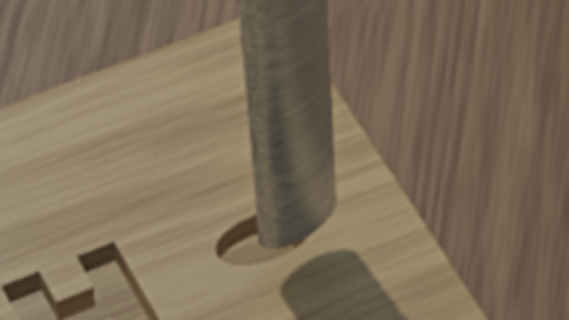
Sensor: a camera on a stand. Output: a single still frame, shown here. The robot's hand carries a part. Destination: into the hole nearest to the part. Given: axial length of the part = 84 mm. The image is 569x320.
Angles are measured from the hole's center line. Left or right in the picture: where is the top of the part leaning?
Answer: Left
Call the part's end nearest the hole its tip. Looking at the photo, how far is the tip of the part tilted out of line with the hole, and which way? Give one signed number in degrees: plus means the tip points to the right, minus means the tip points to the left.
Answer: 3°
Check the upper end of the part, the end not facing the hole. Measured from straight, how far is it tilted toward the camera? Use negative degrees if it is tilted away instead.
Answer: 2°
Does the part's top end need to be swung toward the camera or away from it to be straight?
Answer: The top end needs to be swung away from the camera.
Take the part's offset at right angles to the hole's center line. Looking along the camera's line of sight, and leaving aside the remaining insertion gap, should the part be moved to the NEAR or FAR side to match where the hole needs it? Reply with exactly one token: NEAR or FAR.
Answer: FAR
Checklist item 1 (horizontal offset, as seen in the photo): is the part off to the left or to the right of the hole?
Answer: Right
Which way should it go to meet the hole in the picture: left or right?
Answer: Left
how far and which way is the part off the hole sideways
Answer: 4 mm right
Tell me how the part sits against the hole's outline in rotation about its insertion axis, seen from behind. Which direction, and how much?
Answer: Counterclockwise, 13 degrees
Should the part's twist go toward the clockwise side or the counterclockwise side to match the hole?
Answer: clockwise
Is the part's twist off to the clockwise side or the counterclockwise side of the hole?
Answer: counterclockwise
